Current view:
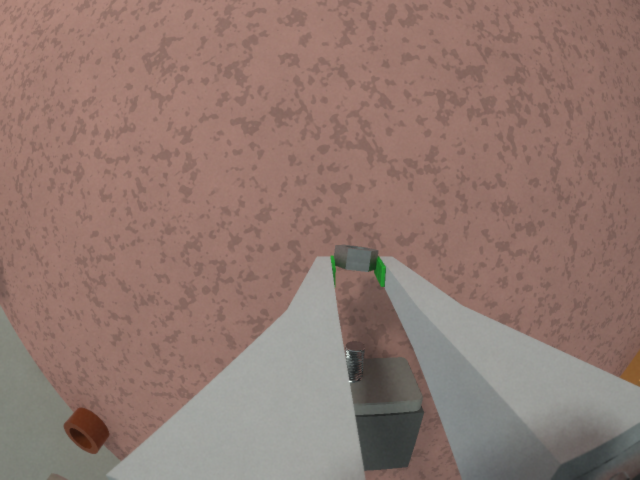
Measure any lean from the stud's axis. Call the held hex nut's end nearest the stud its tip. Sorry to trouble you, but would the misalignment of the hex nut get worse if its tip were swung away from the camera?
No
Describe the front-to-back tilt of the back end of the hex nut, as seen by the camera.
Leaning away from the camera
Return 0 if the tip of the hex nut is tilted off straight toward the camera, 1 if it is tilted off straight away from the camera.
0
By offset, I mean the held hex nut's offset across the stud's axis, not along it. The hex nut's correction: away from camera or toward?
Away from the camera.
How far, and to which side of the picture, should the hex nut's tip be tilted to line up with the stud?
5° to the right
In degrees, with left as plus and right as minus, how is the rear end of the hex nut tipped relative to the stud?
-5°
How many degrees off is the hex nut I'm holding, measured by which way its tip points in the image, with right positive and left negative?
-5°
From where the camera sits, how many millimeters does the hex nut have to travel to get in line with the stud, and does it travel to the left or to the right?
2.4 mm, to the right
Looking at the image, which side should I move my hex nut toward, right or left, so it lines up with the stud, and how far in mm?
Right, 2.4 mm
